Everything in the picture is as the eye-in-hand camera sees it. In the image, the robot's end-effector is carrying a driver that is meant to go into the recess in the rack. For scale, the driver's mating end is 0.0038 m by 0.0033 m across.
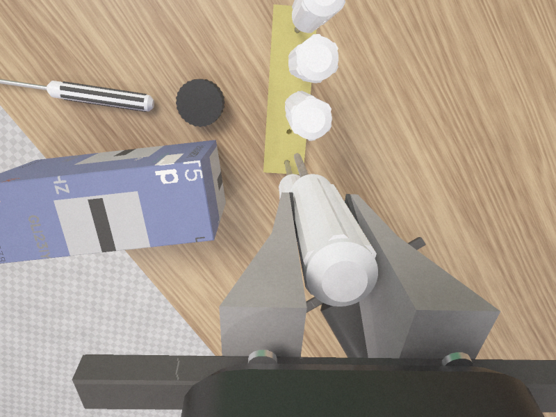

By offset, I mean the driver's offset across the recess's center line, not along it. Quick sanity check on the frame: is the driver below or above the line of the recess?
Below
